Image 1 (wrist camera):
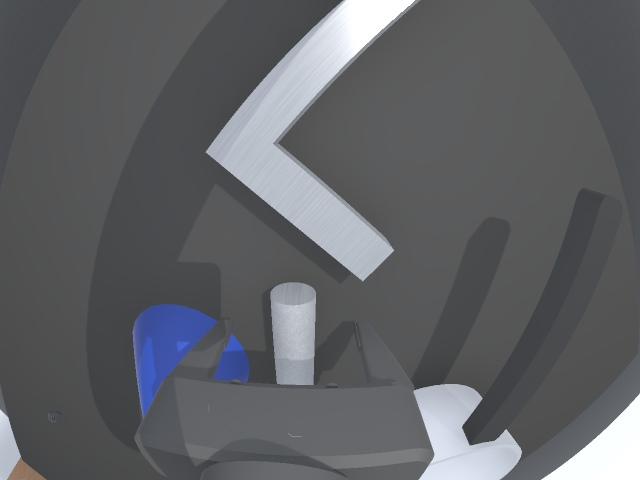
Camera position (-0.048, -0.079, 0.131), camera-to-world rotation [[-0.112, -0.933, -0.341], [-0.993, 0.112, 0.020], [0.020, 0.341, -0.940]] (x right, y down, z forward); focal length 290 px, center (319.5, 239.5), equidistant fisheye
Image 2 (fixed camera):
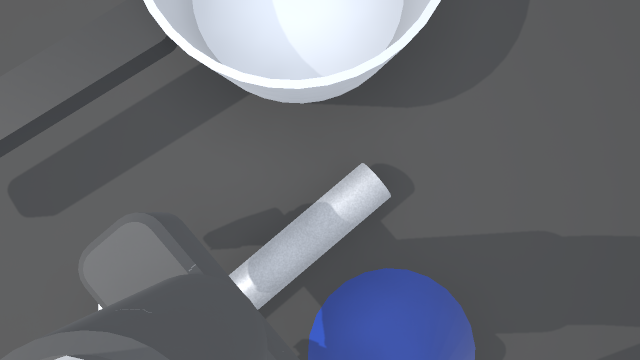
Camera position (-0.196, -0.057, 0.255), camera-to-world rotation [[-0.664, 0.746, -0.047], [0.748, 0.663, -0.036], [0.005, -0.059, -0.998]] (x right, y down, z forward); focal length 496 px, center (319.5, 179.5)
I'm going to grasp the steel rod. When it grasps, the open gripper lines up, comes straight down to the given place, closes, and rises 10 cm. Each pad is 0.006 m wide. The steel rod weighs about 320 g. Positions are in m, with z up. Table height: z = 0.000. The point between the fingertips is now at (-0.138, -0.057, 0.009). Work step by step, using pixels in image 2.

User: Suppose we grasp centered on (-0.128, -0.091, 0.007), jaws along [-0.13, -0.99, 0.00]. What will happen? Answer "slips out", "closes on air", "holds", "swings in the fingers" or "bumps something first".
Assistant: Open fingertips: (133, 217) and (216, 315)
Their height above the table: 0.007 m
Way in: a finger hits the steel rod at (214, 318).
Answer: bumps something first
